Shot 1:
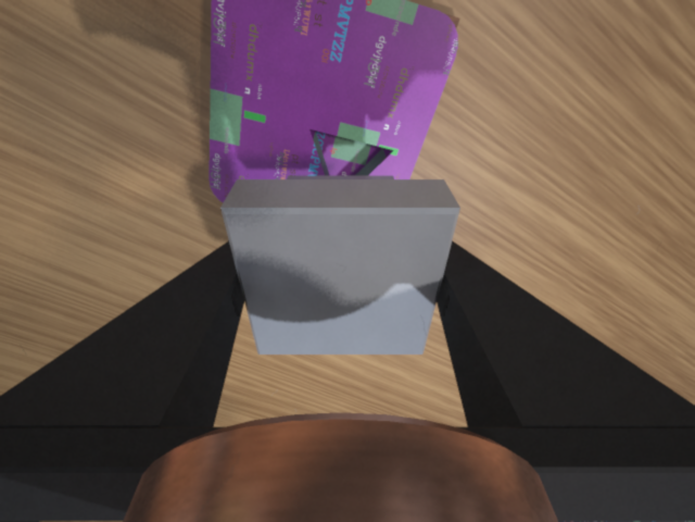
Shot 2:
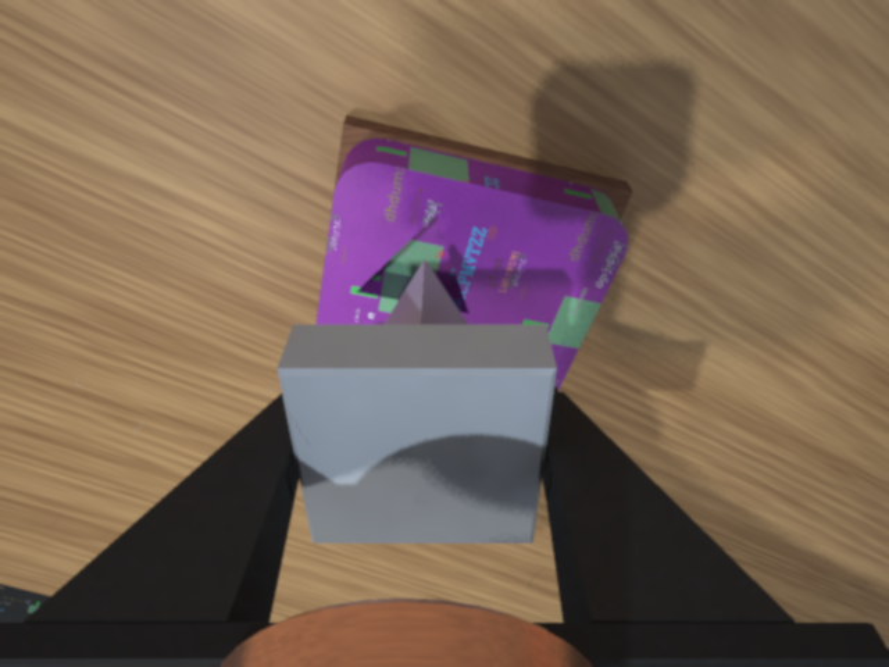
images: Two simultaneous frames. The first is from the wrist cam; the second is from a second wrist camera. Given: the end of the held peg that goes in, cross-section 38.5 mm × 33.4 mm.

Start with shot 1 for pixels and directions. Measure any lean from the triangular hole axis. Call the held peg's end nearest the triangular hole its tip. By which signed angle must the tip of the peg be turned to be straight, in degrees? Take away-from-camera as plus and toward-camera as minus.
+4°

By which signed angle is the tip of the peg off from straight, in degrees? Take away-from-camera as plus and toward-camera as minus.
-4°

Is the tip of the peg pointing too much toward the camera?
Yes

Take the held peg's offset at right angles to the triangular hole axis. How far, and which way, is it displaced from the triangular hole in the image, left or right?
2.7 mm left

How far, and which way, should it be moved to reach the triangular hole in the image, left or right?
2.7 mm right

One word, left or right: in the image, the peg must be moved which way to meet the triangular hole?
right

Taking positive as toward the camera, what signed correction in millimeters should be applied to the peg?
+3.7 mm

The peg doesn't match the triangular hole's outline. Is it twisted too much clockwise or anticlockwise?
anticlockwise

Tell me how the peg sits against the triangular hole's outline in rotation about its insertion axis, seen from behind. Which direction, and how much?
Counterclockwise, 14 degrees
